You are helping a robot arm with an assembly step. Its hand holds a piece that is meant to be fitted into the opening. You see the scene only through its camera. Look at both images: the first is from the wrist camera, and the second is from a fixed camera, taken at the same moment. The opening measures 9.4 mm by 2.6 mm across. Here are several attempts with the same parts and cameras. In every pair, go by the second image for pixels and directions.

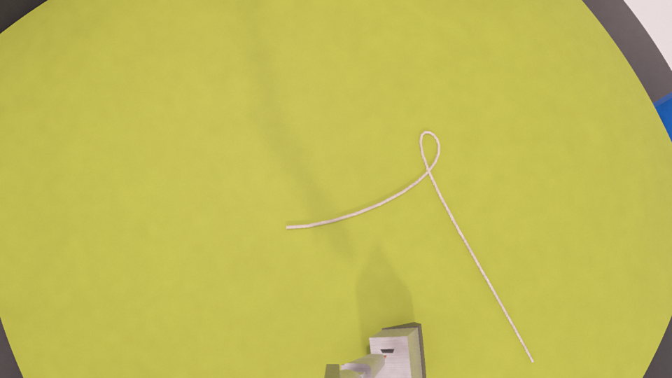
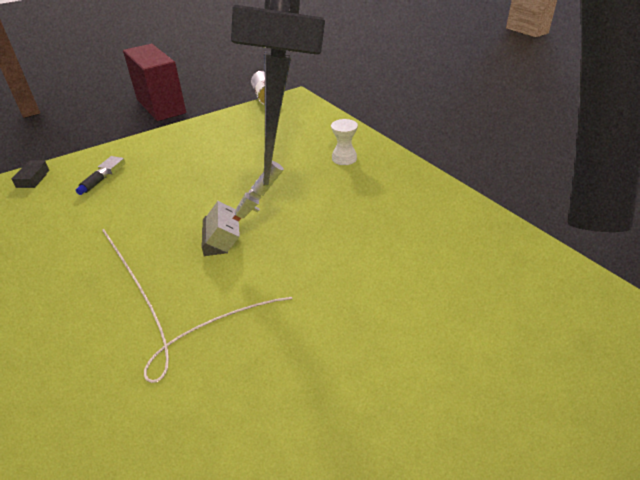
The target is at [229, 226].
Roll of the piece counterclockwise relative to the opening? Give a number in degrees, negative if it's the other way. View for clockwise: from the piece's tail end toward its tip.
0
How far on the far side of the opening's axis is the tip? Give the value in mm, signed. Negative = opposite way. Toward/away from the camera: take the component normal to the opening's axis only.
0.4
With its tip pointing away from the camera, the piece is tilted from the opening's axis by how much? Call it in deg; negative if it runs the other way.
0
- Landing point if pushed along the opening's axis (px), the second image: [229, 226]
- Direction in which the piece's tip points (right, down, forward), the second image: [-0.61, 0.67, 0.43]

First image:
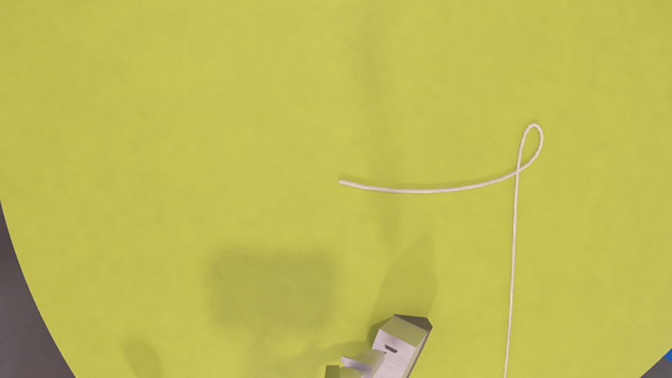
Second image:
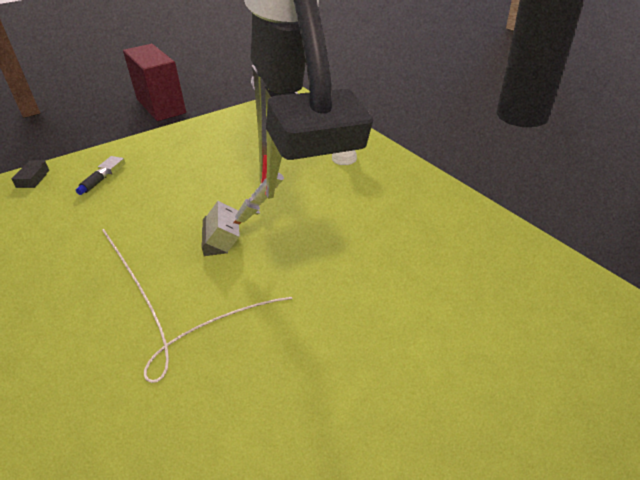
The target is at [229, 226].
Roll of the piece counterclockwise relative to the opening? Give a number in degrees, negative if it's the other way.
15
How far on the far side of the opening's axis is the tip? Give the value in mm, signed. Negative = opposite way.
1.9
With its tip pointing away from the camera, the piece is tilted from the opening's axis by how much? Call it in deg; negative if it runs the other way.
7
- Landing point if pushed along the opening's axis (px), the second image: [232, 227]
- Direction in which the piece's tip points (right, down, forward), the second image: [-0.61, 0.58, 0.53]

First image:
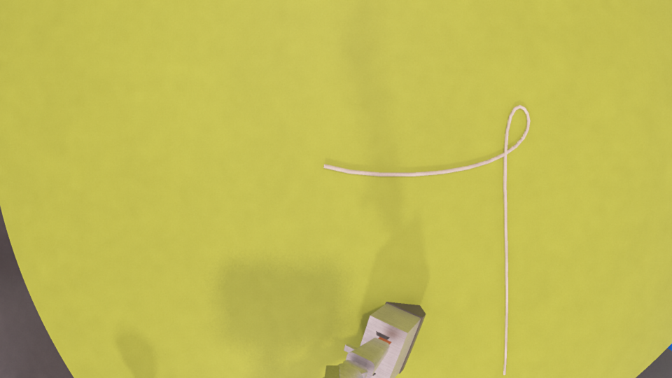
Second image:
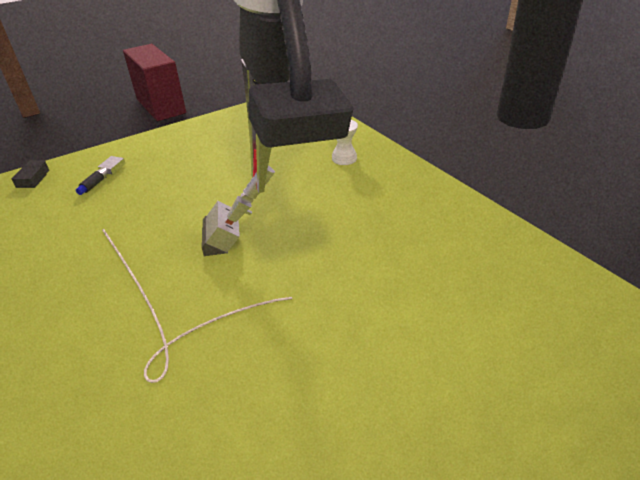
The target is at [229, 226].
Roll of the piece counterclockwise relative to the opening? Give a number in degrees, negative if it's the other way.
3
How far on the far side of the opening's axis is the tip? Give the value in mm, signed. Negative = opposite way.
-1.5
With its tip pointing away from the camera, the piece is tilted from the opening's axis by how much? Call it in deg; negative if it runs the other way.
-1
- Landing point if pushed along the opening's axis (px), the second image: [226, 225]
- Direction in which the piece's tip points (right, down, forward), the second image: [-0.60, 0.68, 0.42]

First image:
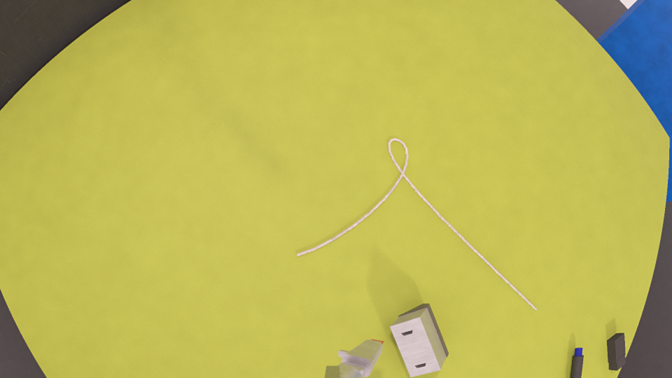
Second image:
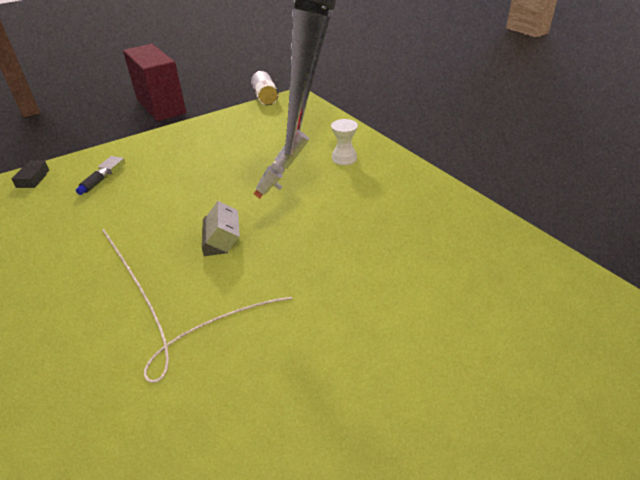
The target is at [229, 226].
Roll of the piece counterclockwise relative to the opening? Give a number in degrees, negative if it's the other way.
-26
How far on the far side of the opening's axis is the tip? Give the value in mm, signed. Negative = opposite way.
-15.7
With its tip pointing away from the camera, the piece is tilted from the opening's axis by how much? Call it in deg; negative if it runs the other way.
-2
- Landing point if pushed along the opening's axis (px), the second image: [226, 234]
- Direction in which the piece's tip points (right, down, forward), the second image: [-0.60, 0.69, 0.40]

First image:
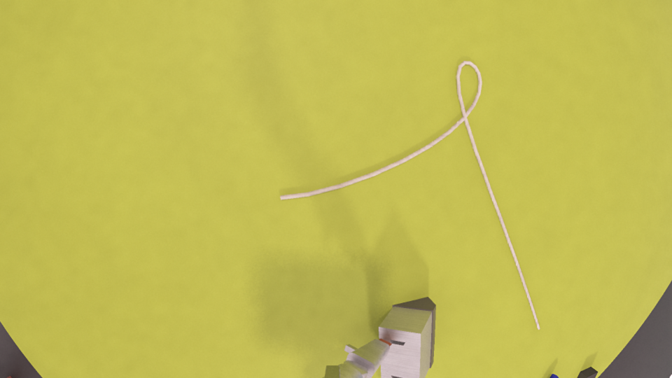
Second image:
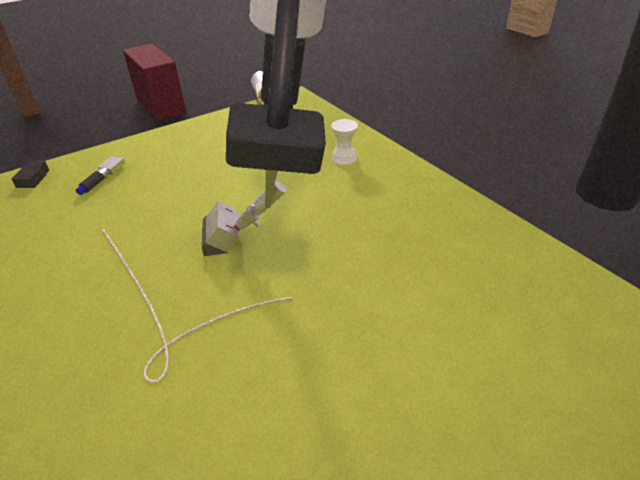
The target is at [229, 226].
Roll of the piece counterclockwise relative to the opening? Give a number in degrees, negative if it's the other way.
-15
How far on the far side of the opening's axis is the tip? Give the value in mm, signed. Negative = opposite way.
3.1
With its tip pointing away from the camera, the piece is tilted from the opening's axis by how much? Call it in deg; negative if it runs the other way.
9
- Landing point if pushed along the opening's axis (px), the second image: [235, 229]
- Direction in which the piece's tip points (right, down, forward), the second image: [-0.66, 0.52, 0.54]

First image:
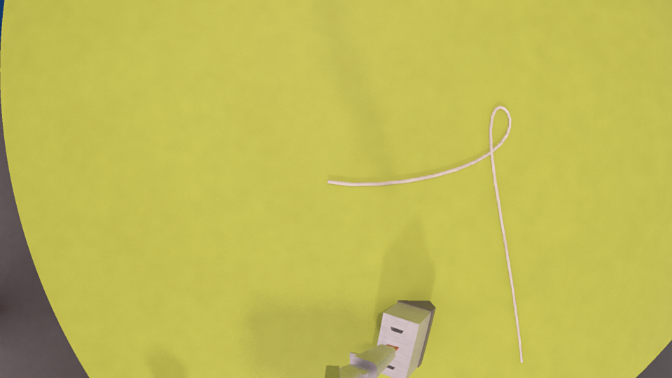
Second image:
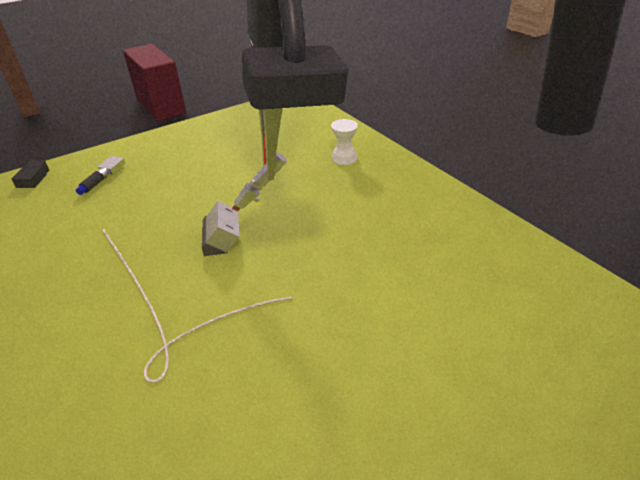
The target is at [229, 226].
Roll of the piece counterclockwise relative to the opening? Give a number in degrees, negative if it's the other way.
8
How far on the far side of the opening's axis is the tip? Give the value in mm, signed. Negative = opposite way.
-3.2
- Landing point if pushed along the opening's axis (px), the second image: [223, 224]
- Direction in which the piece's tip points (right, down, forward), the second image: [-0.66, 0.63, 0.41]
